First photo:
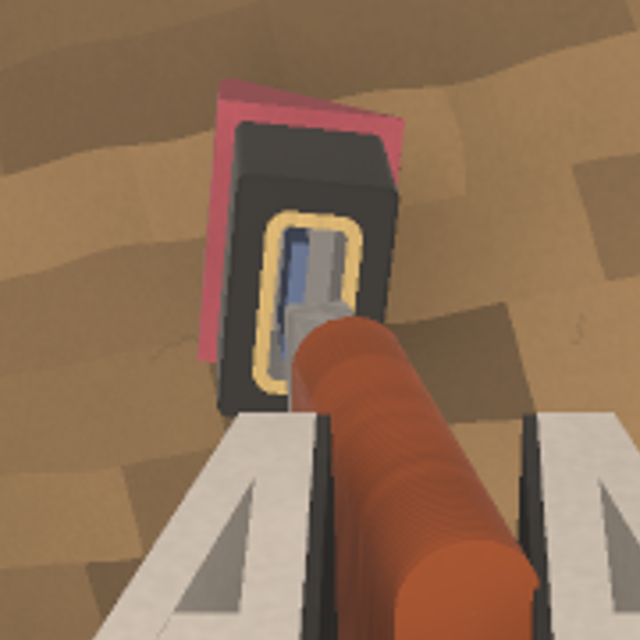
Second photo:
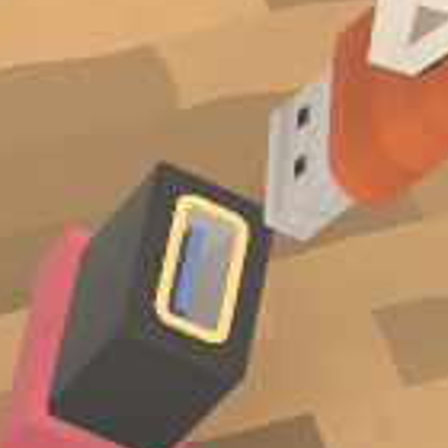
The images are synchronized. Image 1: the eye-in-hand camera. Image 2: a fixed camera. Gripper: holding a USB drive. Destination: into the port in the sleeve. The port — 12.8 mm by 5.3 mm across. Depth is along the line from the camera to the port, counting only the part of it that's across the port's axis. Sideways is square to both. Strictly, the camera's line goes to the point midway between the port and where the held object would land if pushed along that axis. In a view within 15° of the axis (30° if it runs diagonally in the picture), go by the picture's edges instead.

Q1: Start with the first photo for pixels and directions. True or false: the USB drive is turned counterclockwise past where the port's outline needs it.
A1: True

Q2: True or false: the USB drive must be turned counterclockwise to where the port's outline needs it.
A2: False

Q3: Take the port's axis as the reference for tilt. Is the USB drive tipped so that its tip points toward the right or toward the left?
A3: Its tip points toward the left.

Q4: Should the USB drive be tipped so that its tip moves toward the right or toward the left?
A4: Its tip should move toward the right.

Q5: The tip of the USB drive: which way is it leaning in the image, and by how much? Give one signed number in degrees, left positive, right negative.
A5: 7°
